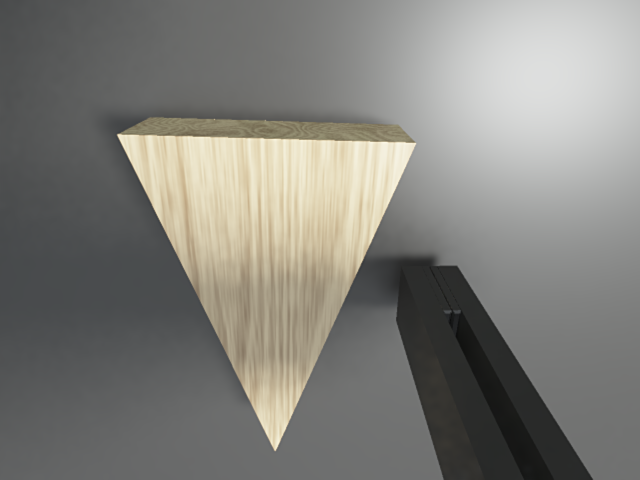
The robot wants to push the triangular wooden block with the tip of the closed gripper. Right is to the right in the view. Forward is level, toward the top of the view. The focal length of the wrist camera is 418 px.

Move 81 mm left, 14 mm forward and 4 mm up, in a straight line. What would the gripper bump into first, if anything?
The triangular wooden block

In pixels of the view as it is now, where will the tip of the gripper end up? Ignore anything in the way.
[114, 258]
